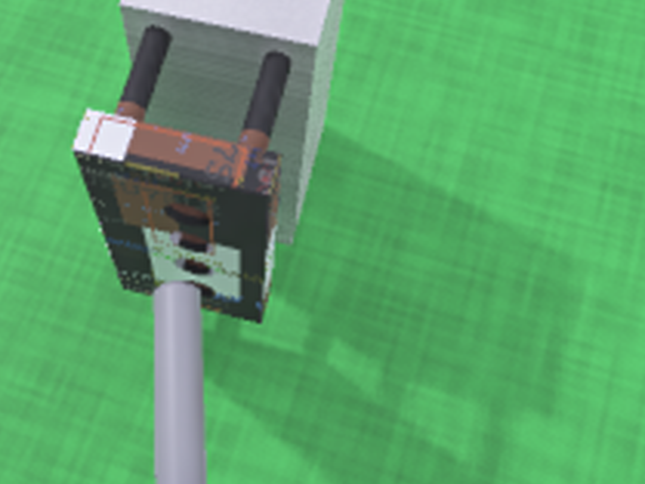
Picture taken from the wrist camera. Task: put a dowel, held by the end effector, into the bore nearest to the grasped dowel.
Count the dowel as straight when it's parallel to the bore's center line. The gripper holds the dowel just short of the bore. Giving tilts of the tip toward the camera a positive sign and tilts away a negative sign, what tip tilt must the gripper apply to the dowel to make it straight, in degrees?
+7°

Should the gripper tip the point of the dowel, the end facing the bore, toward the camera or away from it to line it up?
Toward the camera

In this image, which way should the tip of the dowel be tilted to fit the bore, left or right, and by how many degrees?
Right, 17 degrees

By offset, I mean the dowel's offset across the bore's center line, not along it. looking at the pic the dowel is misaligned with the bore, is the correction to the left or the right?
to the left

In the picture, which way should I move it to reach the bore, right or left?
left
